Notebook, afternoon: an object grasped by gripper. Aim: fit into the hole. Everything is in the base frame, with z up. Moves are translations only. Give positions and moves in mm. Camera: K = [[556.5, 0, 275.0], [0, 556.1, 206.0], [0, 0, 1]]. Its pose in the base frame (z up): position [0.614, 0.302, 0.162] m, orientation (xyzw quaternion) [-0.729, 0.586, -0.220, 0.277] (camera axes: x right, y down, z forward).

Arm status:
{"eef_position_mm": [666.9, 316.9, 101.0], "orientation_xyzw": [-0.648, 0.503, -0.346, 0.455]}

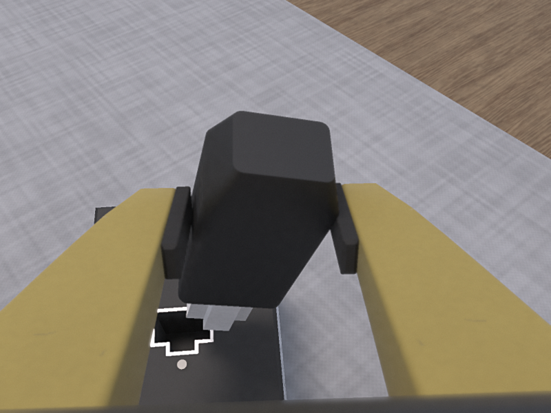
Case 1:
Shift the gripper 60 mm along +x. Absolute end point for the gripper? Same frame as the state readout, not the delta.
[726.9, 316.9, 101.0]
